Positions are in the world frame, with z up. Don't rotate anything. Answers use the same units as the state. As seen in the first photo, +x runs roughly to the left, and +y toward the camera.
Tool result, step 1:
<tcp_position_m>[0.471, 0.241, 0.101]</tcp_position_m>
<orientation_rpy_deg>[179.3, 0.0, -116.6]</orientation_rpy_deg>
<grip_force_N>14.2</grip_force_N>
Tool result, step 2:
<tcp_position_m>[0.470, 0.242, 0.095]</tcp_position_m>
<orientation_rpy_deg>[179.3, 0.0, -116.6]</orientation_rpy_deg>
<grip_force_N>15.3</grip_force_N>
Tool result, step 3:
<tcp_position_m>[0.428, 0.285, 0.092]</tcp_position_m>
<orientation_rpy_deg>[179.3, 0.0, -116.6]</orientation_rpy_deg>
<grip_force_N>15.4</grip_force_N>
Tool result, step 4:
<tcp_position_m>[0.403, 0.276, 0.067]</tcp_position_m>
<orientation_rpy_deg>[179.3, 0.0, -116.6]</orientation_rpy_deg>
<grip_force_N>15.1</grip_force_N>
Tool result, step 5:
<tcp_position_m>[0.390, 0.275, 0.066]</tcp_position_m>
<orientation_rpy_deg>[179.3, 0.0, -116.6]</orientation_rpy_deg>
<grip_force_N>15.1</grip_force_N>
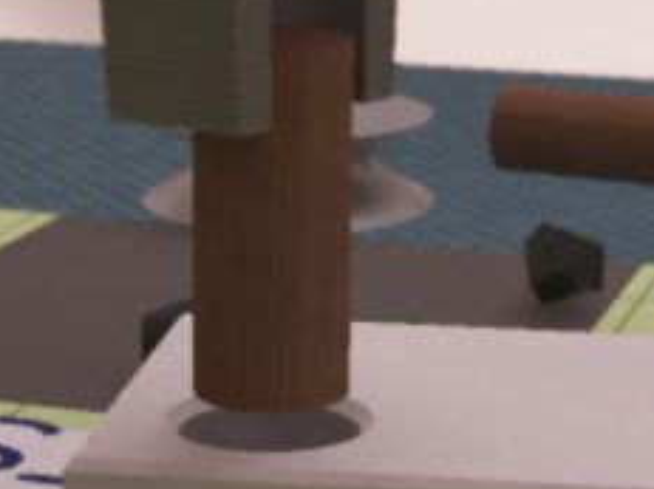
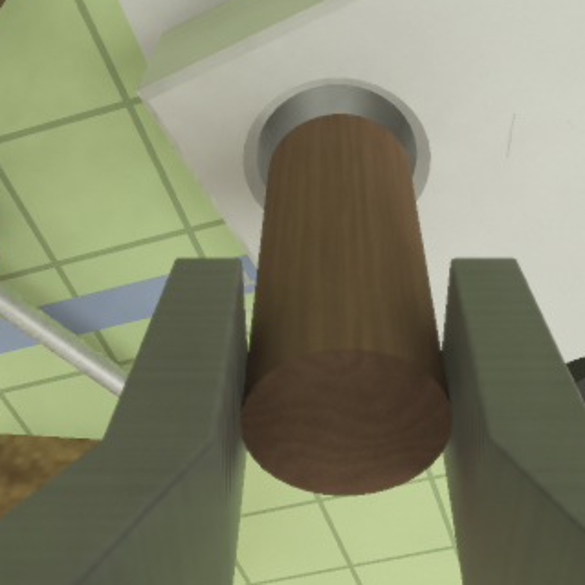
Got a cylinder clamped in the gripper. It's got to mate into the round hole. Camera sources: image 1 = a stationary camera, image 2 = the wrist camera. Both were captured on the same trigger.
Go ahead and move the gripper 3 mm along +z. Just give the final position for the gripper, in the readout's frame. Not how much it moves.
[0.390, 0.275, 0.069]
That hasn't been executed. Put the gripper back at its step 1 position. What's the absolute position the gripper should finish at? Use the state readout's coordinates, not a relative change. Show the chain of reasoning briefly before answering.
Now at [0.390, 0.275, 0.066]
Move by [0.081, -0.034, 0.035]
x: 0.390 + 0.081 = 0.471
y: 0.275 - 0.034 = 0.241
z: 0.066 + 0.035 = 0.101
=> [0.471, 0.241, 0.101]
